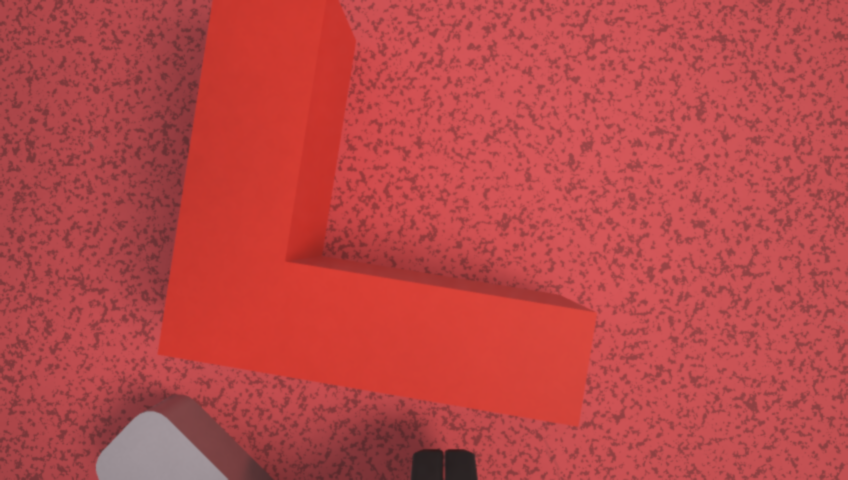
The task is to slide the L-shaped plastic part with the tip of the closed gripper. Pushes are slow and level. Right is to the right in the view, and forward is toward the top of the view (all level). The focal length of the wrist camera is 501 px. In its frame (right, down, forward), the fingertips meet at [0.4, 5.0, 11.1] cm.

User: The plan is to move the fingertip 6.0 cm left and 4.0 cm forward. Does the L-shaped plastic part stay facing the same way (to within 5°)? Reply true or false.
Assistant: false

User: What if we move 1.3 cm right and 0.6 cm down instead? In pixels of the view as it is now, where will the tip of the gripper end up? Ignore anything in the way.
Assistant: [500, 455]

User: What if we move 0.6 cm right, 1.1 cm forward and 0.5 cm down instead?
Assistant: [470, 409]
